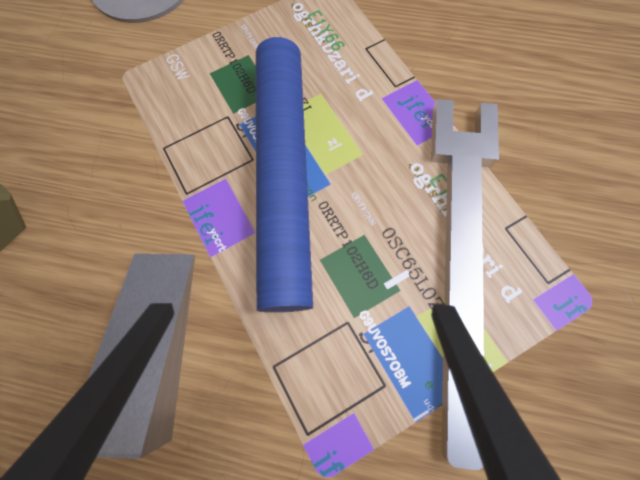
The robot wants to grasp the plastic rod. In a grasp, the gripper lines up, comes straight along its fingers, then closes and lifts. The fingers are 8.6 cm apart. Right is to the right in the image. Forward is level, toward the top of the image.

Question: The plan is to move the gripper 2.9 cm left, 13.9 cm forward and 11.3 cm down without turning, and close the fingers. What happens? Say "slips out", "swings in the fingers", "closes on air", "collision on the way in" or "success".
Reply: success

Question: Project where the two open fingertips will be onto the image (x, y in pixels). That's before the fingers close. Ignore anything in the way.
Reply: (220, 137) and (334, 136)

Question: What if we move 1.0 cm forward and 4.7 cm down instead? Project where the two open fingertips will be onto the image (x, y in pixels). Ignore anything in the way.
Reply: (217, 298) and (402, 299)

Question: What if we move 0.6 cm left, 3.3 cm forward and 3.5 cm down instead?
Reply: (201, 243) and (391, 243)

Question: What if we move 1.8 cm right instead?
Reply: (225, 307) and (485, 309)

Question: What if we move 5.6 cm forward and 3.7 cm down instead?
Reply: (219, 198) and (400, 198)
